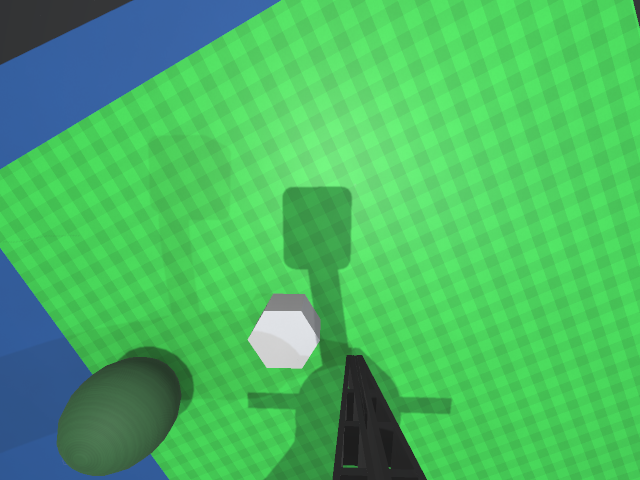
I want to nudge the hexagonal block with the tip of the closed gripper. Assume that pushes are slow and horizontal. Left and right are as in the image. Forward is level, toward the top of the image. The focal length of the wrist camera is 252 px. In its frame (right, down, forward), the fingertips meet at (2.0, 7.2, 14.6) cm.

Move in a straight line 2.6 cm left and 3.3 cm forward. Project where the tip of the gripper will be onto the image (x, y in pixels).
(309, 309)

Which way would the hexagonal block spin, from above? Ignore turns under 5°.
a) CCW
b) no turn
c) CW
a
